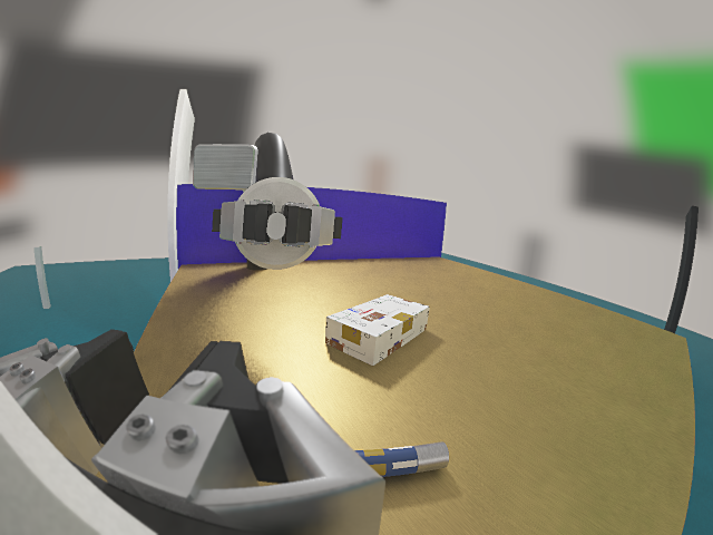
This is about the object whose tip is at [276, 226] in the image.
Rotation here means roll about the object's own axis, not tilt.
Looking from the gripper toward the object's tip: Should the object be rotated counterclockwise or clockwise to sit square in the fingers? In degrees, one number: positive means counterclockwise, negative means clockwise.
-3
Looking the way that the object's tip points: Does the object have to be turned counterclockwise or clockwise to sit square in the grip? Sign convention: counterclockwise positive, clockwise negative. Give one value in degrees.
-3
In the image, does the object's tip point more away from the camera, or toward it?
toward
